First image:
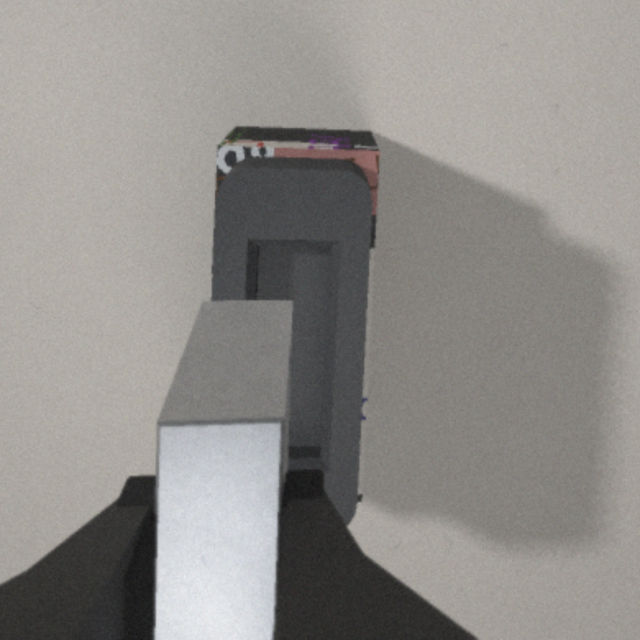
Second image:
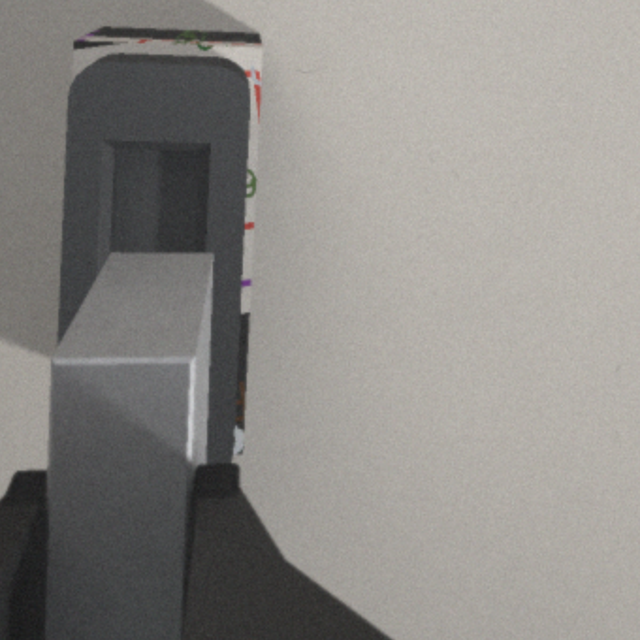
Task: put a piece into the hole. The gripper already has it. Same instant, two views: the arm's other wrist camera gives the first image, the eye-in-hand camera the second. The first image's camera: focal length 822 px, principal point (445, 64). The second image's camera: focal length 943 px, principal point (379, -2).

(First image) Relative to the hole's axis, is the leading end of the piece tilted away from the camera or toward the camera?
toward
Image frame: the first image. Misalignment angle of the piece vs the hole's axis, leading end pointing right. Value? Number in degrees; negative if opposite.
-1
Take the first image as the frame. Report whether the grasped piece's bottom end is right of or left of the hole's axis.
left
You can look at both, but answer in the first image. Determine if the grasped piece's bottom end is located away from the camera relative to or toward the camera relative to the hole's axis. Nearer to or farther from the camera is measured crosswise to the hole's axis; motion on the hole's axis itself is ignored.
toward
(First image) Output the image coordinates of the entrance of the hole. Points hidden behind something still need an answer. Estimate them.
(289, 356)
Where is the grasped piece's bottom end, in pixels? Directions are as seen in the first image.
(244, 436)
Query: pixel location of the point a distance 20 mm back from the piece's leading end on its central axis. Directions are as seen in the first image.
(232, 511)
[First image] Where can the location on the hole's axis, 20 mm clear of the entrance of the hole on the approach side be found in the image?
(284, 397)
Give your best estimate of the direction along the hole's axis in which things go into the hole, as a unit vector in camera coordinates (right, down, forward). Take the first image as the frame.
[-0.14, -0.04, 0.99]
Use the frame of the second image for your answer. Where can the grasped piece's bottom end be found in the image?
(157, 412)
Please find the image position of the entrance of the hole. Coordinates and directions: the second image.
(150, 277)
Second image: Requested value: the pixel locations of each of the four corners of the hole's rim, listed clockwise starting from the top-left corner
(112, 151), (199, 153), (187, 400), (101, 401)
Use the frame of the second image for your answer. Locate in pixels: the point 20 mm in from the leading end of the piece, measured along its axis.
(139, 486)
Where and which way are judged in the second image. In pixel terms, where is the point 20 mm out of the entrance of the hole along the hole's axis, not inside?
(138, 317)
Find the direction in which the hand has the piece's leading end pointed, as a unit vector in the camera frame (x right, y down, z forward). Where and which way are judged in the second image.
[-0.13, -0.01, 0.99]
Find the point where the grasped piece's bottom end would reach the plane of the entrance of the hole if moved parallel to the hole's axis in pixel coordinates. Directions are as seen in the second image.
(178, 300)
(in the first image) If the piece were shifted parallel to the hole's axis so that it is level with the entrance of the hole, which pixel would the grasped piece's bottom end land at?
(265, 336)
